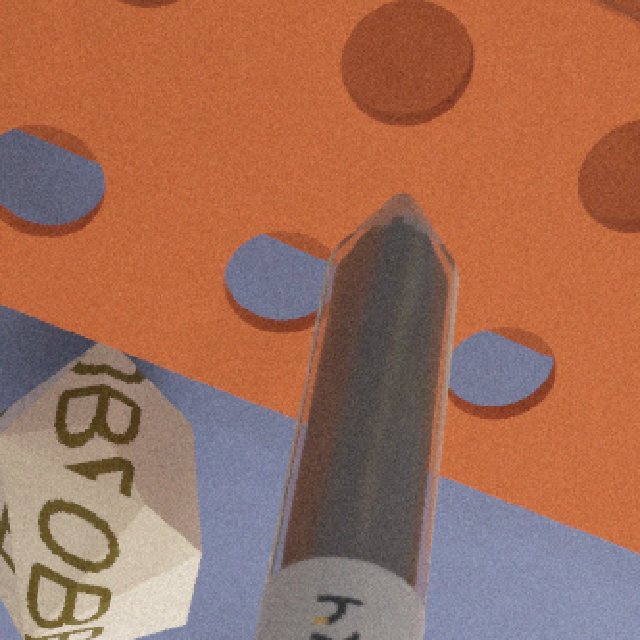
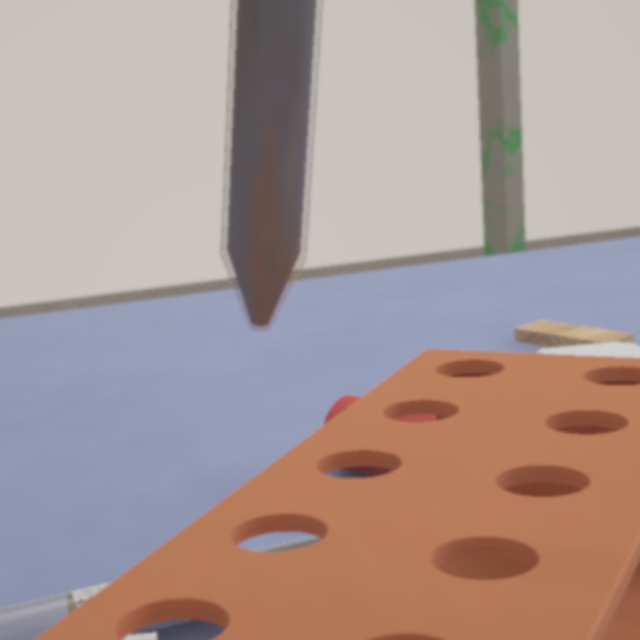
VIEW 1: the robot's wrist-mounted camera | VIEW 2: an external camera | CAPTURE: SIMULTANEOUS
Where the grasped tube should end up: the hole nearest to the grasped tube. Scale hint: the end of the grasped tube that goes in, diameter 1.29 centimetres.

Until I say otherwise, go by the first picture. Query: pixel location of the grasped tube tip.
(402, 206)

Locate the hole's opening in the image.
(407, 64)

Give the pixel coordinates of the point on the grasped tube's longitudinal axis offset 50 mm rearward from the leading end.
(346, 587)

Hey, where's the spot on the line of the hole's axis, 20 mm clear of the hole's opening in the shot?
(419, 144)

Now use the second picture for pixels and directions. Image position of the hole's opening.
(279, 532)

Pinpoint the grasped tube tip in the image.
(259, 328)

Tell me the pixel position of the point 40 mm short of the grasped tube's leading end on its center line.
(273, 62)

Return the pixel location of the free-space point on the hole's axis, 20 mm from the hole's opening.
(269, 412)

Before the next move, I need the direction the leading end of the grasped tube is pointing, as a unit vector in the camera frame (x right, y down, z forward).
[-0.04, 0.93, 0.36]

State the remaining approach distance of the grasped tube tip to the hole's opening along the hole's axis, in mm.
34 mm

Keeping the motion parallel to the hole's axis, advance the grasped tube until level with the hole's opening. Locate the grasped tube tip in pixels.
(276, 538)

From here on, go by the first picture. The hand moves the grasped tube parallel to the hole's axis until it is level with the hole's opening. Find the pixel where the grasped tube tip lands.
(384, 60)

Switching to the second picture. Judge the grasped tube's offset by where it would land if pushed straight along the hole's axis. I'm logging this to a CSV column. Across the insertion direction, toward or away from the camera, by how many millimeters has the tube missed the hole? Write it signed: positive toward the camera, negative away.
3

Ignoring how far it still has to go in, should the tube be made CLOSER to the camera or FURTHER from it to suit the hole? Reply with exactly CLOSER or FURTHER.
FURTHER

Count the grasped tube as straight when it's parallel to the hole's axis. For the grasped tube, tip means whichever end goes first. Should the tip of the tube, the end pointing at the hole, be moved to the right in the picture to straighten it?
Yes

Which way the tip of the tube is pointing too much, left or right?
It points too much to the left.

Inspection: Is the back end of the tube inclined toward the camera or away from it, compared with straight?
The back end is inclined 9° toward the camera.

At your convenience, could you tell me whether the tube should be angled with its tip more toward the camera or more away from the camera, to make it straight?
Toward

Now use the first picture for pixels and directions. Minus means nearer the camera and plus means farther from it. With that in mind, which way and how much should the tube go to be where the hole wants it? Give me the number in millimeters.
+1 mm

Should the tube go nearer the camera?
No
